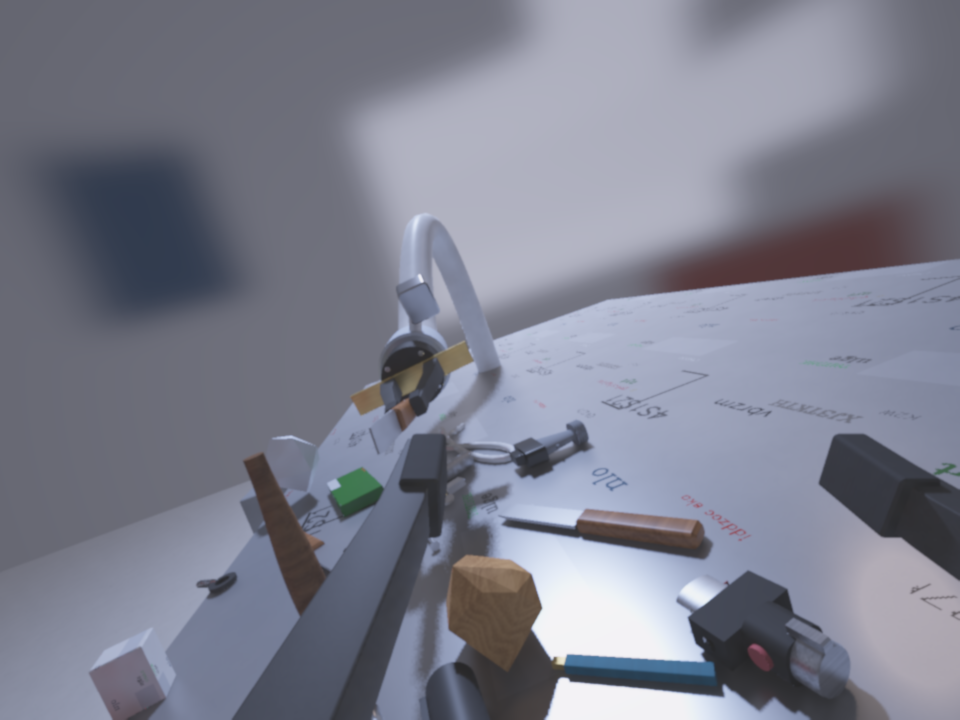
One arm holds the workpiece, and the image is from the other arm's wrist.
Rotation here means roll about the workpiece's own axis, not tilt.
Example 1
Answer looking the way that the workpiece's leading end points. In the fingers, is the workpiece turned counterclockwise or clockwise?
Counterclockwise
